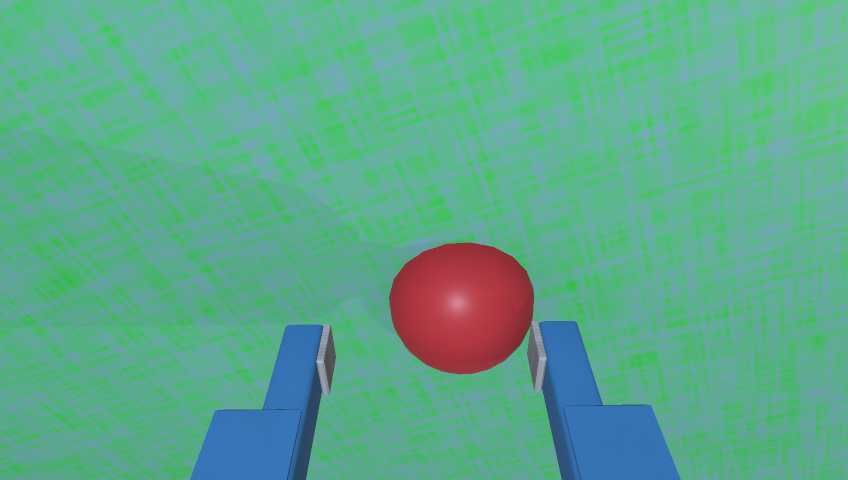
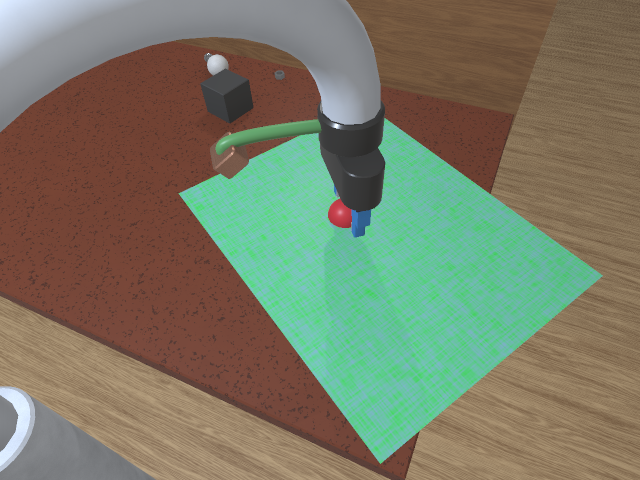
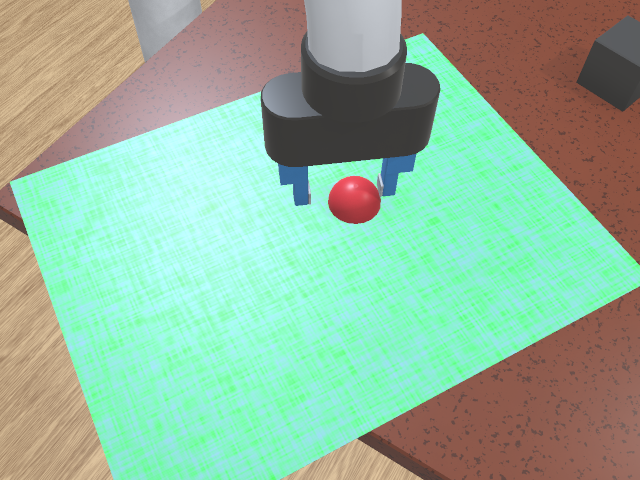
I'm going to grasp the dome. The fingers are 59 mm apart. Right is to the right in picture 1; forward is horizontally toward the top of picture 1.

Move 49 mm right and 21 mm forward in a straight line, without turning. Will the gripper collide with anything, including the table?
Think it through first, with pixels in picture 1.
Path of the gripper's tip: (431, 338) to (605, 286)
Height above the table: 15 mm to 15 mm
After 25 mm, a finger hits the dome at (408, 331).
Answer: Yes.
